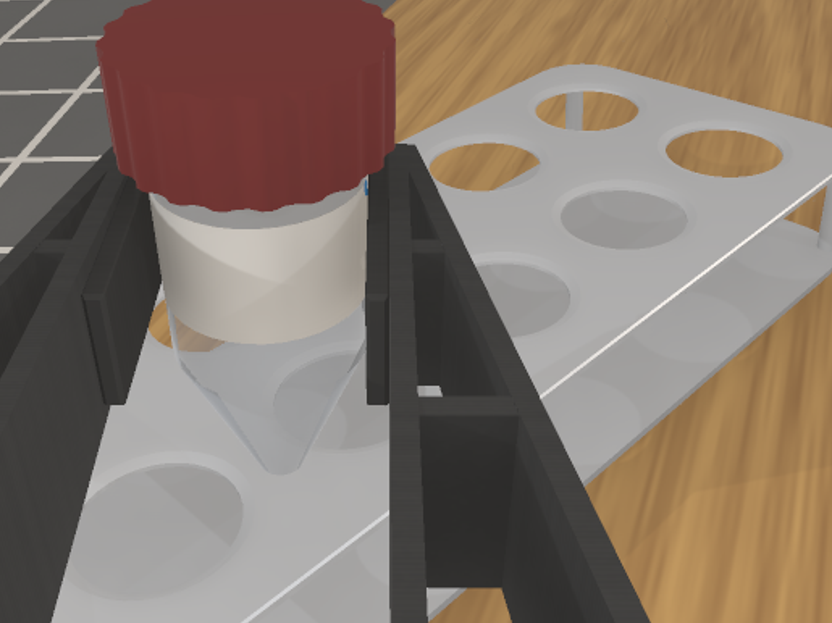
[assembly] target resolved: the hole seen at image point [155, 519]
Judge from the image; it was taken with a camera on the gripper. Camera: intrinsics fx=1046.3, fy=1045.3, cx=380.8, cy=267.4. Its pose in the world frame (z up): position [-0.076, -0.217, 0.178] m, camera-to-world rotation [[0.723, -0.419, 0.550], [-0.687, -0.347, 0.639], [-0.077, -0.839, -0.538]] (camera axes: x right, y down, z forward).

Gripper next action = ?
Swing the held test tube's rear end 3° left and 4° to the far side, pivoting on its tip. Shift the held test tube 20.3 mm left and 6.5 mm to the far side. Then guide it straight in.
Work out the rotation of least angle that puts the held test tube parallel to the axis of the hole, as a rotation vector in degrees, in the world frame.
[-5, -1, 0]
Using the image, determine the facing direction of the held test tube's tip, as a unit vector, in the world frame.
[-0.02, 0.09, -1.00]
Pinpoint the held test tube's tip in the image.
(281, 458)
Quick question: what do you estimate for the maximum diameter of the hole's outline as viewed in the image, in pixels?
181 px
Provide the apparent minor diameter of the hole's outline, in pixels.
122 px
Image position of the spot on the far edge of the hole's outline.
(146, 462)
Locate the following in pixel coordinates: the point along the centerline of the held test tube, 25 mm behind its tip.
(271, 326)
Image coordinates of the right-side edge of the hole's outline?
(241, 497)
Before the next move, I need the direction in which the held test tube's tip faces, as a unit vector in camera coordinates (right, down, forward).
[0.00, 0.82, 0.58]
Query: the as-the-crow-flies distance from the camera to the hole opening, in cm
17.1 cm
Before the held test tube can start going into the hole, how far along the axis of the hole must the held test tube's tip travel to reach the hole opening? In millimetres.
11.7 mm
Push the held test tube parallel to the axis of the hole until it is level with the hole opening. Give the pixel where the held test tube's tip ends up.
(291, 514)
